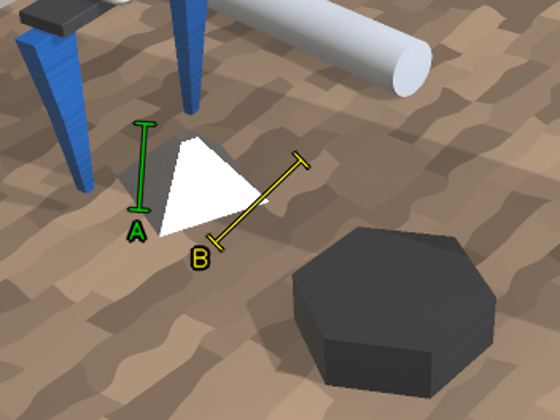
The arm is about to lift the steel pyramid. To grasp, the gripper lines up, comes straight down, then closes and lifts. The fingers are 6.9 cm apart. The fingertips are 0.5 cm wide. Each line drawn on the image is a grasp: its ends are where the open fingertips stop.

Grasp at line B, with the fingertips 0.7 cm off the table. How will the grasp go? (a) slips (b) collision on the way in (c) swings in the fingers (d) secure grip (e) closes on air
e
